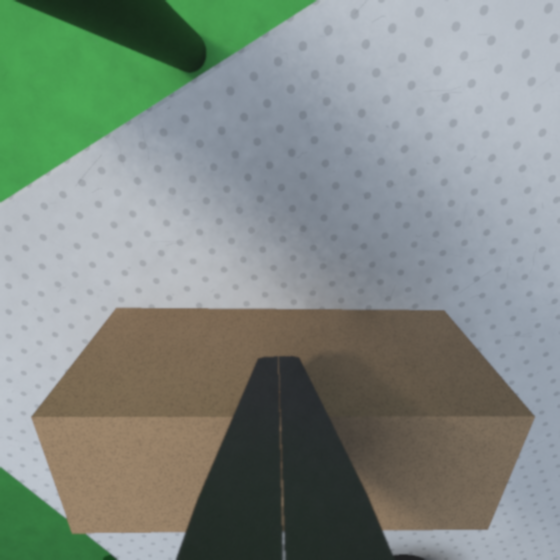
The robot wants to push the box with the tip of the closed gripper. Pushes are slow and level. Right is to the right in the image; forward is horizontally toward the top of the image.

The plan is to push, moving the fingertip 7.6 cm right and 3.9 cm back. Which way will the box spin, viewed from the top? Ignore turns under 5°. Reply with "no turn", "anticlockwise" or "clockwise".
clockwise

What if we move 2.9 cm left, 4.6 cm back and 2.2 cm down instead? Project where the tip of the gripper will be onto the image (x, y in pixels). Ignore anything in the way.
(219, 408)

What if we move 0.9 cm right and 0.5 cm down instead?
(301, 351)

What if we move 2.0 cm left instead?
(226, 360)

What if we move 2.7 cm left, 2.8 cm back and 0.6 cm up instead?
(212, 425)

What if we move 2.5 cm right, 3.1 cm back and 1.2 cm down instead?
(332, 397)

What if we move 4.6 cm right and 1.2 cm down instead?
(386, 341)

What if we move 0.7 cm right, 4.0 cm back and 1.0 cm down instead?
(294, 416)

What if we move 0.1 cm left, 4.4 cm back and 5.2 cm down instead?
(275, 366)
